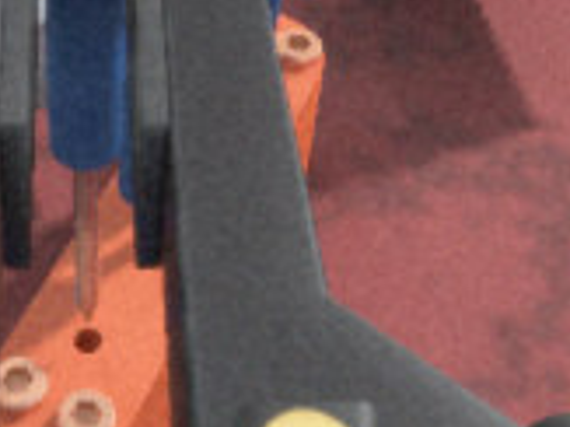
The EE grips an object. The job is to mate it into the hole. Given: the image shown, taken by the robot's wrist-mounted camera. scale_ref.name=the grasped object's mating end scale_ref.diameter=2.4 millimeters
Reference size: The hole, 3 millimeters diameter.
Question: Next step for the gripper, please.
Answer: It's lined up and straight, so slide it straight in.

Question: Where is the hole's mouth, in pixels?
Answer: [87, 340]

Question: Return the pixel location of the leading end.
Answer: [87, 322]

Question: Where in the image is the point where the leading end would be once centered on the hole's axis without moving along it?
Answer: [87, 322]

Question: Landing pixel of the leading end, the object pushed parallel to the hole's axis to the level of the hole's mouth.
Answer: [87, 340]

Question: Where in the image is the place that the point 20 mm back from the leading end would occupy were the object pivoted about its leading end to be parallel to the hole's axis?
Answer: [88, 201]
